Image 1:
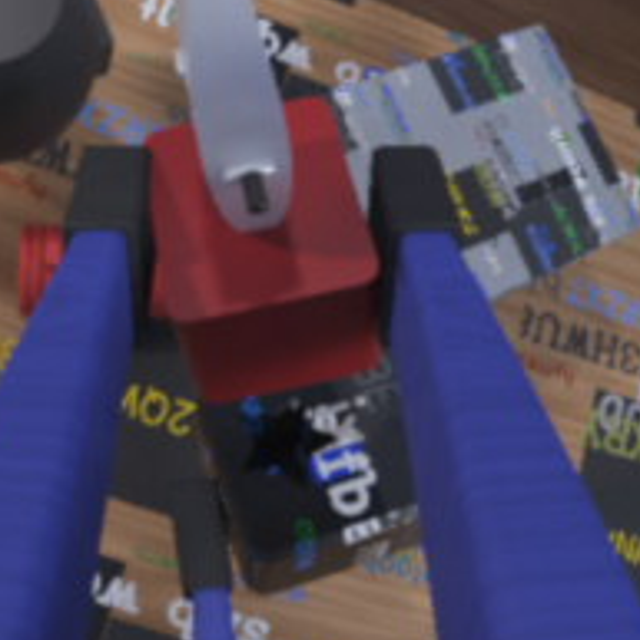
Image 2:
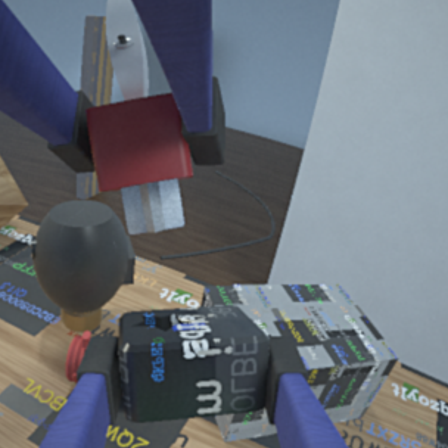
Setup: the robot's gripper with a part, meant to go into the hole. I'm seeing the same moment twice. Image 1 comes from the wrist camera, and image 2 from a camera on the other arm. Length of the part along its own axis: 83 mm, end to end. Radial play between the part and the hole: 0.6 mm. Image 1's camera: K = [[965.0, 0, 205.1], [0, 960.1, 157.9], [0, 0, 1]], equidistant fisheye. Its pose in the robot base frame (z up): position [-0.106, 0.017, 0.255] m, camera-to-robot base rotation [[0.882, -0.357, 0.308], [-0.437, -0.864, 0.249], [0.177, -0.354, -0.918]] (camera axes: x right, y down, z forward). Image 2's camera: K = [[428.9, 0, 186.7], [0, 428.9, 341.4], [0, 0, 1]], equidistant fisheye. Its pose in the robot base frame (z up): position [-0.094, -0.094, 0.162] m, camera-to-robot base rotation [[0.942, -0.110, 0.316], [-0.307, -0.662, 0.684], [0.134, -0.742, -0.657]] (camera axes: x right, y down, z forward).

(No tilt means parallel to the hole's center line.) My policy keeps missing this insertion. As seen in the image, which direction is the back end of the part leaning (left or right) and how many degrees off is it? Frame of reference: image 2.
Left, 7 degrees
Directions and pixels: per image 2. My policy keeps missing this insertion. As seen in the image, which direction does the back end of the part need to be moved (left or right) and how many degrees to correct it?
Right, 7 degrees
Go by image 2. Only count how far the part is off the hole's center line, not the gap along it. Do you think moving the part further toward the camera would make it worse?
No
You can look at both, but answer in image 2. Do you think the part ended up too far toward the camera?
No
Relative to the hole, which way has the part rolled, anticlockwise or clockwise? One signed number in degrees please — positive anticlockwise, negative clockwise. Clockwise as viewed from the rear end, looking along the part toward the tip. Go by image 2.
-9
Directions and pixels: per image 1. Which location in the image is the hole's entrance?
(285, 439)
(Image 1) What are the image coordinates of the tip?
(280, 341)
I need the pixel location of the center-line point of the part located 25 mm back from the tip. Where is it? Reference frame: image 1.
(265, 261)
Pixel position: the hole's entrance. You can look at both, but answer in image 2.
(162, 321)
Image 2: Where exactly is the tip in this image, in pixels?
(157, 229)
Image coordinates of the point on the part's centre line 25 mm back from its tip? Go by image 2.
(144, 153)
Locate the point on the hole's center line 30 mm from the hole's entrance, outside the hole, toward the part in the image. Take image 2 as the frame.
(158, 228)
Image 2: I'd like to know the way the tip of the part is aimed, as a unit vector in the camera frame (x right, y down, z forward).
[0.15, 0.93, 0.35]
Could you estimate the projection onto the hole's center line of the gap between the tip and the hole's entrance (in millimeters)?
29.4 mm
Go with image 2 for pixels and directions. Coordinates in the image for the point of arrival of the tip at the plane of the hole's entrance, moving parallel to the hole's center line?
(160, 316)
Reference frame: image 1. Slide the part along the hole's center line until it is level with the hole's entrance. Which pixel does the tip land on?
(275, 417)
